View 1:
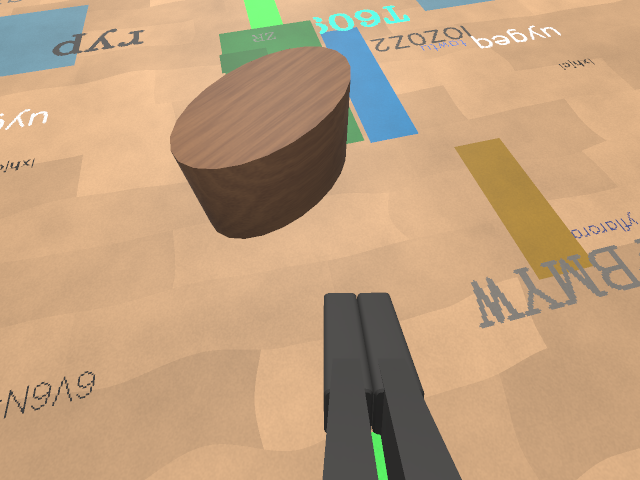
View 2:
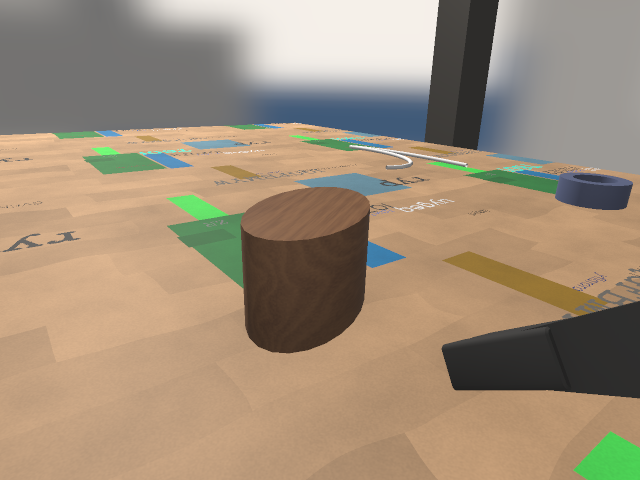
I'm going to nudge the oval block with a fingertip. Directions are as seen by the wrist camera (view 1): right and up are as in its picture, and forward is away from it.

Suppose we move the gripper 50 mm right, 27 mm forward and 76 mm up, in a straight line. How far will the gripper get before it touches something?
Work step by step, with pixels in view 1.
Path of the gripper's tip: (356, 309) to (466, 115)
Height above the table: 7 mm to 22 mm
Nothing is in the way.
Answer: All the way
